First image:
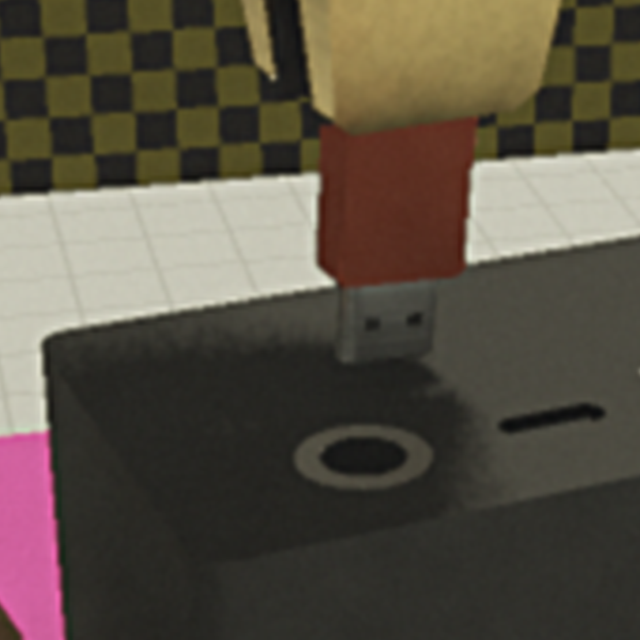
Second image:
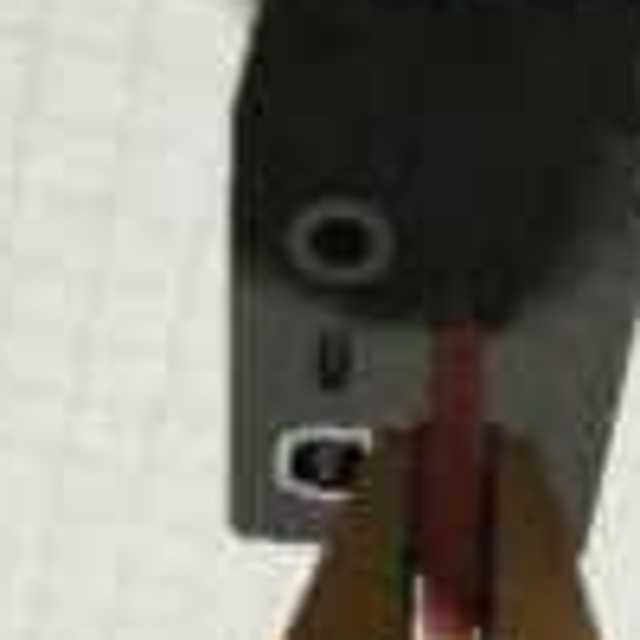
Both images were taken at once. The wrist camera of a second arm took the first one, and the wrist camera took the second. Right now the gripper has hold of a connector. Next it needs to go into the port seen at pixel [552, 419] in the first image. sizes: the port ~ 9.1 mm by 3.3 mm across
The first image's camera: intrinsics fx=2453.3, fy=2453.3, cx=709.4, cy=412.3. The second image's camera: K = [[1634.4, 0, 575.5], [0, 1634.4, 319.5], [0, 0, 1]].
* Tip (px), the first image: (384, 355)
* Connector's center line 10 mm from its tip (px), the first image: (392, 236)
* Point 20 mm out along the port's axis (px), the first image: (558, 178)
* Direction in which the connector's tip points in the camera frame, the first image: [-0.11, 0.92, 0.38]
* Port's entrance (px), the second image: (332, 360)
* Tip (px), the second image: (457, 318)
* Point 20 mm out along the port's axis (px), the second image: (312, 501)
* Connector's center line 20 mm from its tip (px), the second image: (453, 474)
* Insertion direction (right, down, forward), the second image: [-0.02, -0.65, 0.76]
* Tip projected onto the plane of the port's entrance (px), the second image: (458, 307)
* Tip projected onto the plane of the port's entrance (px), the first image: (384, 376)
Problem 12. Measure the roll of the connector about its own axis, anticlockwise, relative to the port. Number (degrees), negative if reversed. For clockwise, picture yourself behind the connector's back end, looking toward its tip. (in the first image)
3
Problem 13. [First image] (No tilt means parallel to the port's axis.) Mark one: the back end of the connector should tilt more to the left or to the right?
left
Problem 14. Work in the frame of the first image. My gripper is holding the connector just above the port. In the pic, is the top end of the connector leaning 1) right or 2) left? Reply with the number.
1
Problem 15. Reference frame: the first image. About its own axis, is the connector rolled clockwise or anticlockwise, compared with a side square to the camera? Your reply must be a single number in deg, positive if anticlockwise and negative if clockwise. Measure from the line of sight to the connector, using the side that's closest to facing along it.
27
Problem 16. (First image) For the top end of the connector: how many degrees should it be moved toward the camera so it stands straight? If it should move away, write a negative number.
+4°
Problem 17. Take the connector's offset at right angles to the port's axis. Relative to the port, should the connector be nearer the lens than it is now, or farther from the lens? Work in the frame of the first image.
Nearer
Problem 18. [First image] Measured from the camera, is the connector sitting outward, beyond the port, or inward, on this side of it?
Outward
